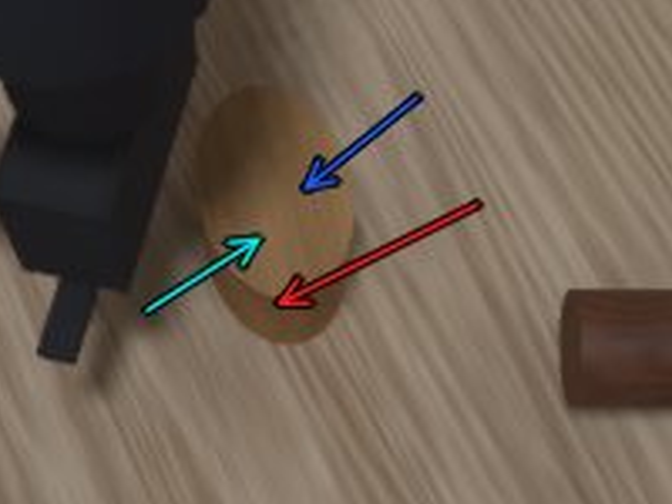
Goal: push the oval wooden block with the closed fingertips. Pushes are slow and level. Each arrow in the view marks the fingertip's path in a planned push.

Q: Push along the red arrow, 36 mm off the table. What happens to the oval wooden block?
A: It slides, and turns clockwise by about 30° (seen from above).
